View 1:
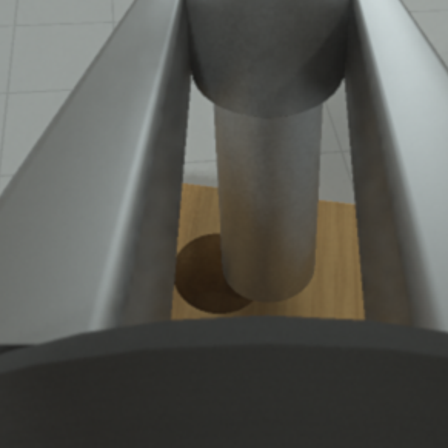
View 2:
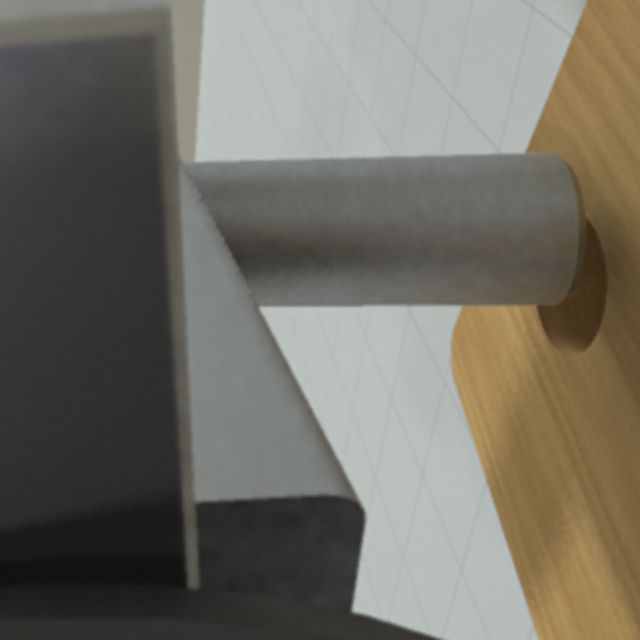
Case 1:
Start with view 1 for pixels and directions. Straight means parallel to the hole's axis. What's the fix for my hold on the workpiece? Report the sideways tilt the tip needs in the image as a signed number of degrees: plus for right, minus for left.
-6.1°

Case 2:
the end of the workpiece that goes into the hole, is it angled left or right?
right

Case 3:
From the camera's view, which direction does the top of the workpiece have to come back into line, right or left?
Right

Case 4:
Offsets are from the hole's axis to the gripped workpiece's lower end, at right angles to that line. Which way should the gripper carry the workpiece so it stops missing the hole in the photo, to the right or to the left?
It should carry it to the left.

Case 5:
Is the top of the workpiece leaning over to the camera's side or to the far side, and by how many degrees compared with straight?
To the far side, 4.5 degrees.

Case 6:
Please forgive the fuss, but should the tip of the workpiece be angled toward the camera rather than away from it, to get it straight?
No
